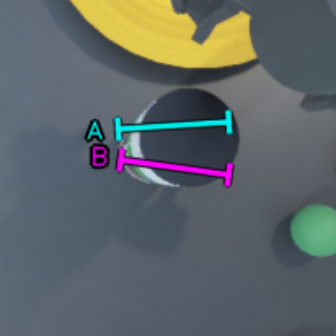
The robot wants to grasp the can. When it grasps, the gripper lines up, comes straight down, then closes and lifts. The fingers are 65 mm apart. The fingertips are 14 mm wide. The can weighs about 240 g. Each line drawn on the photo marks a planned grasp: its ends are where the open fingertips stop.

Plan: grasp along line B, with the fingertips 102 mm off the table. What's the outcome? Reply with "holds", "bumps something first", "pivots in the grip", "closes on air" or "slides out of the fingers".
holds
